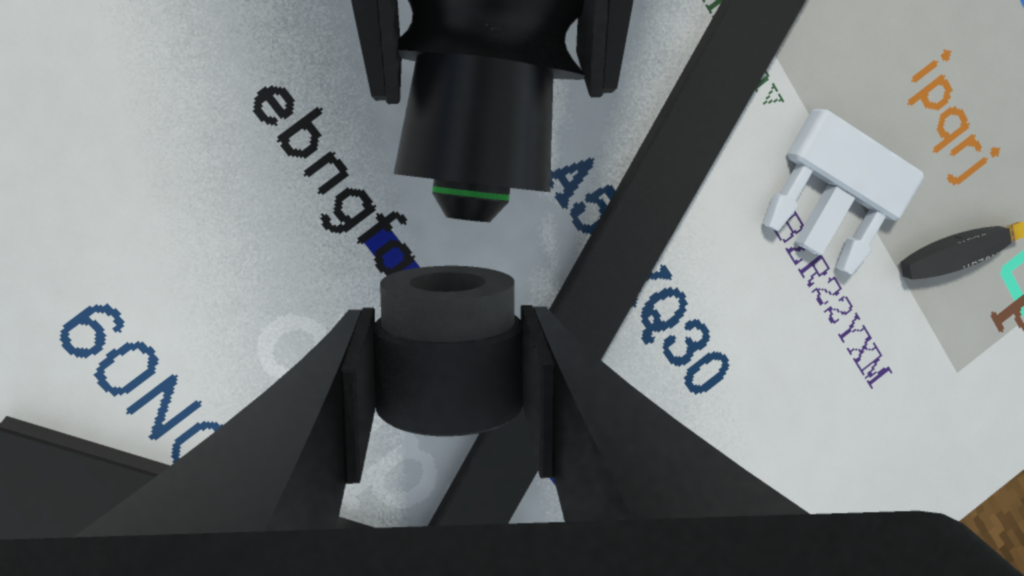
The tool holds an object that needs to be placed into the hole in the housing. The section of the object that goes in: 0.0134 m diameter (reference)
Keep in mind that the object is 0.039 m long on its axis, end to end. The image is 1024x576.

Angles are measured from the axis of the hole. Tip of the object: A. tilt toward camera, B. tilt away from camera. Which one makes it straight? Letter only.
B
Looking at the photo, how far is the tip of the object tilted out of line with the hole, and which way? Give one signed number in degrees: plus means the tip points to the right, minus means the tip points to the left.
-6.9°
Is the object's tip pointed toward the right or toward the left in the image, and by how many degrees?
Toward the left, 6.9°
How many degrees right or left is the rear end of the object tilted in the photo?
6.9° right.
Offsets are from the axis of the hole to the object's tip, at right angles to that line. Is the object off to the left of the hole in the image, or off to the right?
It's off to the right.
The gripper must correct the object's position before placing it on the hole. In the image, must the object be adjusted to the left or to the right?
To the left
